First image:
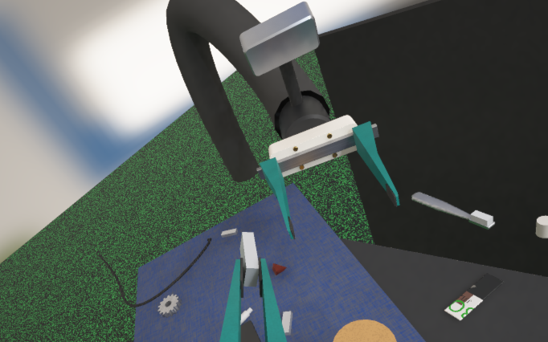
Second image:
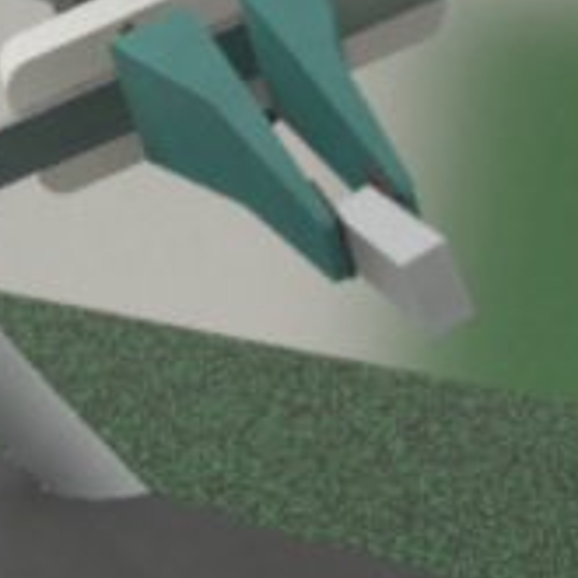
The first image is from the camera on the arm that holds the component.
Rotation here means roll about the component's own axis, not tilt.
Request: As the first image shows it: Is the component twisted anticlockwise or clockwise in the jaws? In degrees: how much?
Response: 8 deg clockwise
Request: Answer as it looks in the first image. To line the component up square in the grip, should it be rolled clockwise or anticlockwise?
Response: anticlockwise
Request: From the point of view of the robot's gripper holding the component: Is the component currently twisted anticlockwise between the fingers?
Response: no
